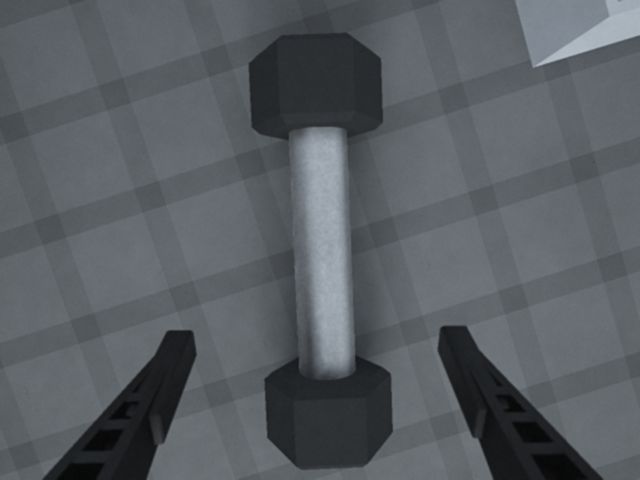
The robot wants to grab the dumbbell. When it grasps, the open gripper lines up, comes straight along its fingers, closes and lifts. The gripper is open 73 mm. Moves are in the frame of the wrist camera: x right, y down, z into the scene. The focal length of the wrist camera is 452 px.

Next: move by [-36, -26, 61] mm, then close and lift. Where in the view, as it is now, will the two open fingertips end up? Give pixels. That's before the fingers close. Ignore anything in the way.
[151, 250] and [319, 248]

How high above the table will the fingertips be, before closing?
16 mm

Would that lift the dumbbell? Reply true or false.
false

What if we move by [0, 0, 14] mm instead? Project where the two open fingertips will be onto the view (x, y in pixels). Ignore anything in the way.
[207, 333] and [427, 329]

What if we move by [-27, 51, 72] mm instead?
[180, 417] and [338, 414]

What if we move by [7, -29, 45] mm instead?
[242, 245] and [425, 243]

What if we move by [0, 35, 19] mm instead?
[210, 433] and [423, 429]
